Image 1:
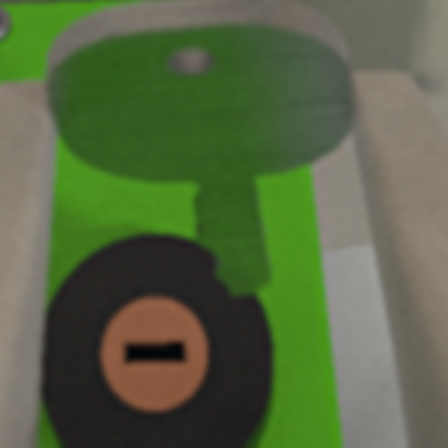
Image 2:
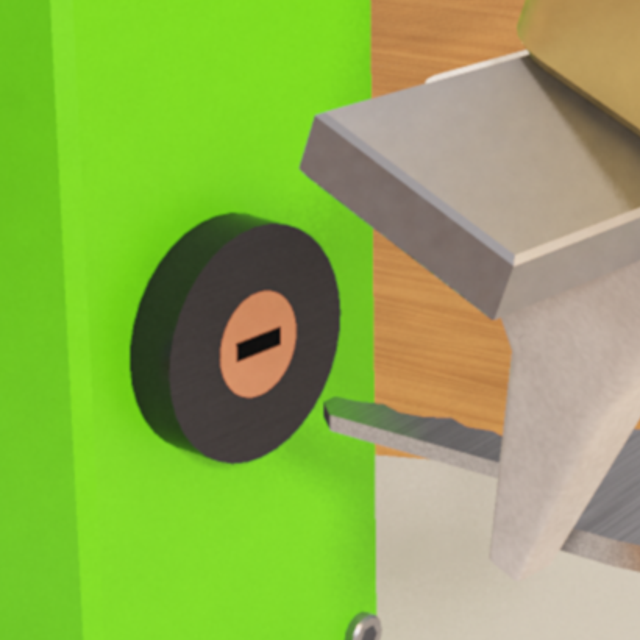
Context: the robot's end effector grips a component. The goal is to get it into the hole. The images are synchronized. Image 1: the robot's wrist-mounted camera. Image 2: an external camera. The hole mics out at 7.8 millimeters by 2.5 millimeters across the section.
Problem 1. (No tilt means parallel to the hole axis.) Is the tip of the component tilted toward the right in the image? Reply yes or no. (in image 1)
yes

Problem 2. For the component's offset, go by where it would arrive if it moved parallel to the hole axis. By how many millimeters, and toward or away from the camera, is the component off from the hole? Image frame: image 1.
1.5 mm toward the camera.

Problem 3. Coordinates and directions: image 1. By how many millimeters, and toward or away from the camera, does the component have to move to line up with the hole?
1.5 mm away from the camera.
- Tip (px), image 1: (240, 286)

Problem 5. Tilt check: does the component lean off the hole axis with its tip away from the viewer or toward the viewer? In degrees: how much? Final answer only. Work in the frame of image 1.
Toward, 1°

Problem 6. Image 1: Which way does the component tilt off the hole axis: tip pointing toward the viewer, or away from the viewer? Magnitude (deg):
Toward, 1°

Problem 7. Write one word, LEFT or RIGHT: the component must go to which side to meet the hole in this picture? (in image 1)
LEFT

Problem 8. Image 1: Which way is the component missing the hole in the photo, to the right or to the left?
It's missing it to the right.
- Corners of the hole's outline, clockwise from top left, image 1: (123, 342), (185, 341), (186, 362), (123, 363)
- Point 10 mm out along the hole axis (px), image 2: (319, 362)
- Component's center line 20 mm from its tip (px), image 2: (475, 447)
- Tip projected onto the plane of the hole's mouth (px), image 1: (243, 357)
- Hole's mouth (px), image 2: (258, 344)
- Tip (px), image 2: (329, 406)
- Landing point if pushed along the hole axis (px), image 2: (193, 363)
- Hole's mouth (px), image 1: (154, 352)
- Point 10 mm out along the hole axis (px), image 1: (149, 321)

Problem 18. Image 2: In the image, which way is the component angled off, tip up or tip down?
Tip down

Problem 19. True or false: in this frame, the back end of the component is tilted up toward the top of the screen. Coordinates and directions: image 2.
True
